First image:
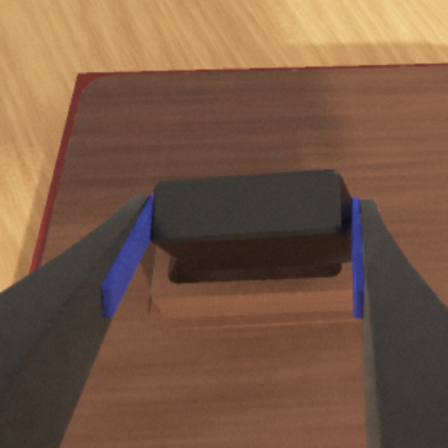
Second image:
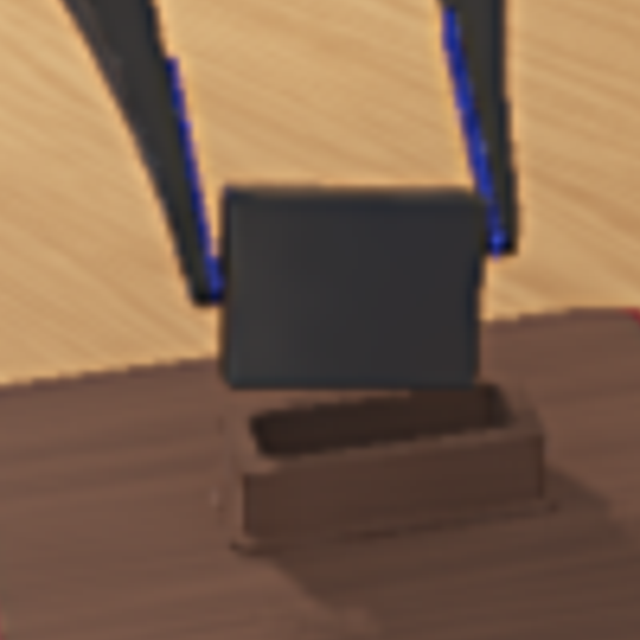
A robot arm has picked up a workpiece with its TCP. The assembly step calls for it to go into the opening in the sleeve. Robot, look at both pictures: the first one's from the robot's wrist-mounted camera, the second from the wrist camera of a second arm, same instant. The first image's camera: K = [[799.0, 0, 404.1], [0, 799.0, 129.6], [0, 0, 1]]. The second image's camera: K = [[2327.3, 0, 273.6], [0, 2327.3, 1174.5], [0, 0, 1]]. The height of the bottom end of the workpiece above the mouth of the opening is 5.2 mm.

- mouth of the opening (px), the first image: (256, 251)
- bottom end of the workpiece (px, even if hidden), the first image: (275, 239)
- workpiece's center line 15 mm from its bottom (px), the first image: (255, 217)
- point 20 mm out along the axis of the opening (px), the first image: (242, 195)
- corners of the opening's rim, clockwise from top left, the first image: (173, 227), (341, 220), (342, 276), (166, 284)
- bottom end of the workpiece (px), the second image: (345, 383)
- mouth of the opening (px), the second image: (381, 419)
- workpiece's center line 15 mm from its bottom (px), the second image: (351, 253)
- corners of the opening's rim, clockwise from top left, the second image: (244, 414), (497, 380), (520, 425), (260, 461)
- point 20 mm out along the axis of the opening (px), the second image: (377, 262)
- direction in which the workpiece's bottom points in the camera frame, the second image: [-0.03, 0.87, 0.50]
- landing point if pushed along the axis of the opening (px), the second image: (347, 422)
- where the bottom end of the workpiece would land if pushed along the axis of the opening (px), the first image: (278, 252)
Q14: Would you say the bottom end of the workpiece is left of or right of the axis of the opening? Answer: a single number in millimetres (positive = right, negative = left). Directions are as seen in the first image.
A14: +4.0
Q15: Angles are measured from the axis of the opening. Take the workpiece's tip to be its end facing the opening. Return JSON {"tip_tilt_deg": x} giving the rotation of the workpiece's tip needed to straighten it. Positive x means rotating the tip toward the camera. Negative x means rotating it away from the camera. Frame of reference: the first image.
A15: {"tip_tilt_deg": 13}
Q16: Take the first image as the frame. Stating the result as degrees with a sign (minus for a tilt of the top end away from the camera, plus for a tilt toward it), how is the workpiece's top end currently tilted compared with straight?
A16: +13°
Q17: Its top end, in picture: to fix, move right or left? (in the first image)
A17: right
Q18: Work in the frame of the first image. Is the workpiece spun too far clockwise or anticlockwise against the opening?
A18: clockwise
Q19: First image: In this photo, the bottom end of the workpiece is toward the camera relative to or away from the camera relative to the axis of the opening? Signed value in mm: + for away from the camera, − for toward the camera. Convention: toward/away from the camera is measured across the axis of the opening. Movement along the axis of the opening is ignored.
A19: -1.4
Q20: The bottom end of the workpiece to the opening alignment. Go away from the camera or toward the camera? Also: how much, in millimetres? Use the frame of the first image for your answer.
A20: away, 1.4 mm
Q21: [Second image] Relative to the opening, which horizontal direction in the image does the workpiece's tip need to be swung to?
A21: Right
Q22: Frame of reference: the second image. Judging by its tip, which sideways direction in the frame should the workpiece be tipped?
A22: Right
